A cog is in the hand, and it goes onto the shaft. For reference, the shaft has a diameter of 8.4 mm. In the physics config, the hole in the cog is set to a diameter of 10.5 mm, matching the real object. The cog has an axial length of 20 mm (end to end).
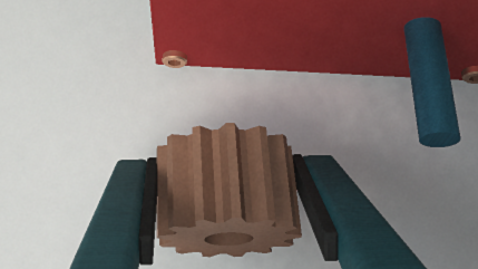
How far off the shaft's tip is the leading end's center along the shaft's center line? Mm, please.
1.5 mm
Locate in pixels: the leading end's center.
(223, 150)
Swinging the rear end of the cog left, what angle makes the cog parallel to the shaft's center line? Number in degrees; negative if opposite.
5
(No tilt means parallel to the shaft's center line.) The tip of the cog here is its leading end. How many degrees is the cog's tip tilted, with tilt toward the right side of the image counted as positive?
-5°
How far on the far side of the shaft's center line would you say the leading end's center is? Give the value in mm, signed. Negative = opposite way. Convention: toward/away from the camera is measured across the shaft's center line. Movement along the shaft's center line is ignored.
1.4
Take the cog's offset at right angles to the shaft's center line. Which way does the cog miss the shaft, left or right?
left
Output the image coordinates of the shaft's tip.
(439, 140)
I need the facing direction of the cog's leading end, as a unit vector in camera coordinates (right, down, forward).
[-0.01, -0.82, 0.57]
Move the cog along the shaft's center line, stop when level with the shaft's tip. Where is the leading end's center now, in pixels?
(223, 144)
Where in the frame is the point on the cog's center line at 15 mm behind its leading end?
(227, 216)
